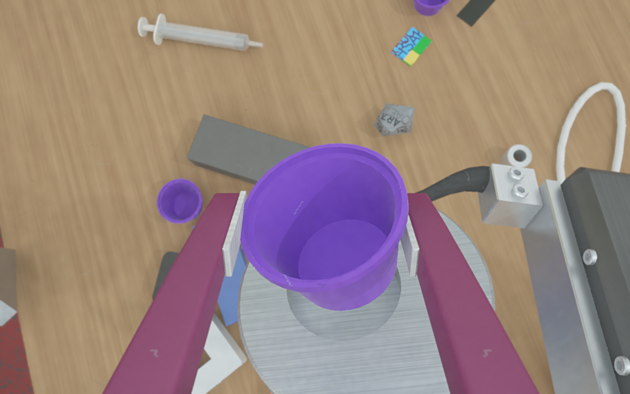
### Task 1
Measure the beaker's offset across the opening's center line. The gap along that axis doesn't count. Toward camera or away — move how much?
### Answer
10.0 mm away from the camera.

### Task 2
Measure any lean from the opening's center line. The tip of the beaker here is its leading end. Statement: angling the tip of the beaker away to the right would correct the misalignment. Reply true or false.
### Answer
false

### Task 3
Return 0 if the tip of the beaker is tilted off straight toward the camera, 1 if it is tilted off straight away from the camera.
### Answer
0

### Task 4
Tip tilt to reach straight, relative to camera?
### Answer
2.7° away from the camera.

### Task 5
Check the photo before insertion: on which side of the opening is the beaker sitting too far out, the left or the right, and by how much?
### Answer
The right, 1.5 mm
